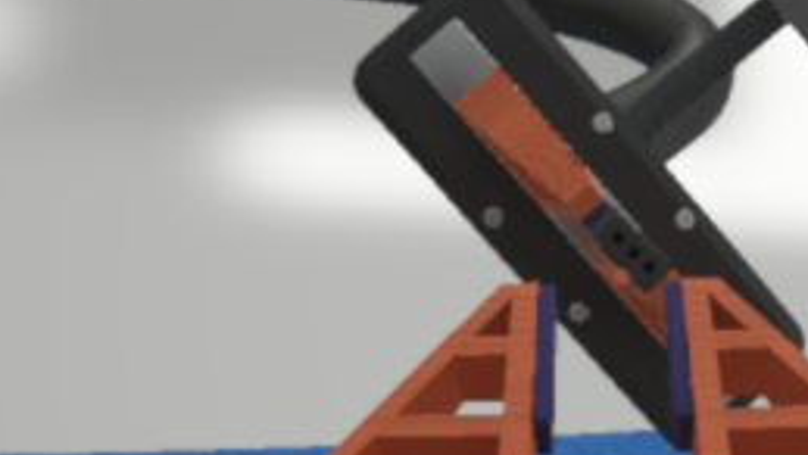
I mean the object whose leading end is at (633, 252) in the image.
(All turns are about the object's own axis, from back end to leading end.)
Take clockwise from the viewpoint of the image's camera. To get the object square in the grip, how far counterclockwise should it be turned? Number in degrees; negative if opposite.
-6
